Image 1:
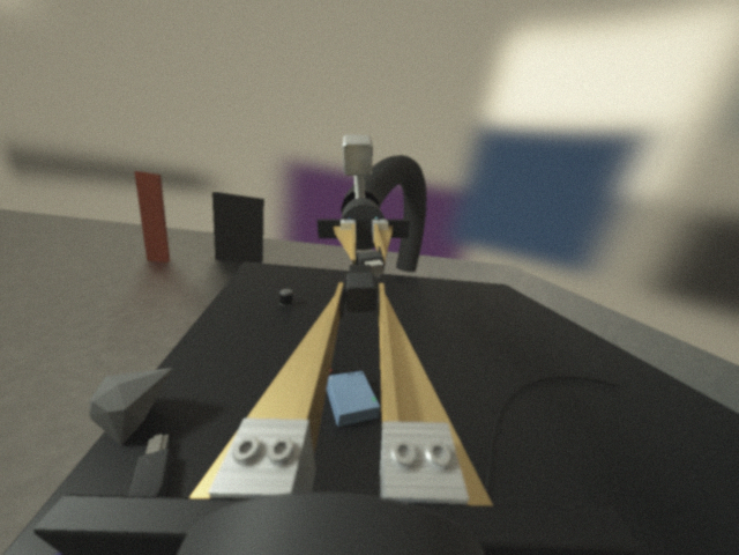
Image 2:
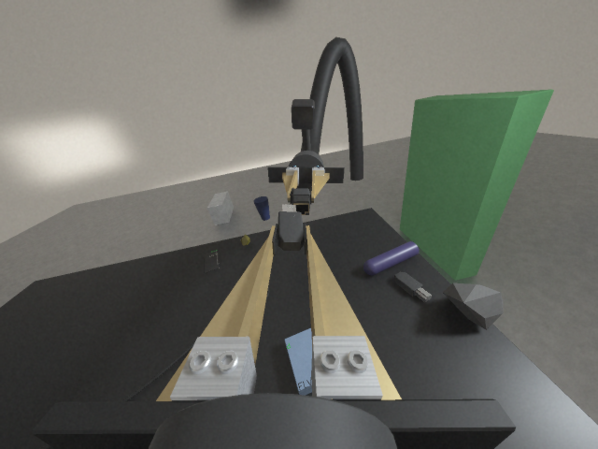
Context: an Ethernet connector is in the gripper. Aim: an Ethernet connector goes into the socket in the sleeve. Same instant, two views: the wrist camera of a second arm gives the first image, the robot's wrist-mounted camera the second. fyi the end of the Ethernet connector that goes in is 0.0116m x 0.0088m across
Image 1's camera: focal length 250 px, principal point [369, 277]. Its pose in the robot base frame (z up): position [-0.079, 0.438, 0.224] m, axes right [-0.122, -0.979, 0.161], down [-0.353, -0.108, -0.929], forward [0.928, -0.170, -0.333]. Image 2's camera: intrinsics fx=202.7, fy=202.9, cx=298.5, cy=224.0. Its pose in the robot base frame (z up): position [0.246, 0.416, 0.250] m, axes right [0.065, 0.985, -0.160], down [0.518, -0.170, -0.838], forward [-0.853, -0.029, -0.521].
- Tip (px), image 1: [375, 269]
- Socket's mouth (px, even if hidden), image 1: [359, 273]
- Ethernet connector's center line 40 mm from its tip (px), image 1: [368, 259]
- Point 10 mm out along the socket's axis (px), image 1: [359, 267]
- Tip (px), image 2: [288, 207]
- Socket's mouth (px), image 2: [301, 208]
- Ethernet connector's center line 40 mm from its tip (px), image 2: [291, 237]
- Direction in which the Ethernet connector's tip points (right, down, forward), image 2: [-0.08, -0.61, 0.79]
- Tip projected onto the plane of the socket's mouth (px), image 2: [288, 206]
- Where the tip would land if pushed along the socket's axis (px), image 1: [376, 271]
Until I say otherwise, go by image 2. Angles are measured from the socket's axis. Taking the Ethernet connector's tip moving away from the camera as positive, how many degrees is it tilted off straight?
-12°
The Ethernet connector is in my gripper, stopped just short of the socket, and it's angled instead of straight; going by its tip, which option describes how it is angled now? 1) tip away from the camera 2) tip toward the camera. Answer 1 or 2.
2
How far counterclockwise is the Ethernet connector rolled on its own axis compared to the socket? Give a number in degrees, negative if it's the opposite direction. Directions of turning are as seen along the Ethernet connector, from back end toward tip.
-5
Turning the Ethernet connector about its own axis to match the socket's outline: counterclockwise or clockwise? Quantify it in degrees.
Counterclockwise, 5°
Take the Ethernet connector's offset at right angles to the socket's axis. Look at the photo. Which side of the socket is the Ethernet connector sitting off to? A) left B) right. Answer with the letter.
A
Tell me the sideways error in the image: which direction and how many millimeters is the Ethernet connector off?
Left, 11.3 mm
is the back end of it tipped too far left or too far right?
right
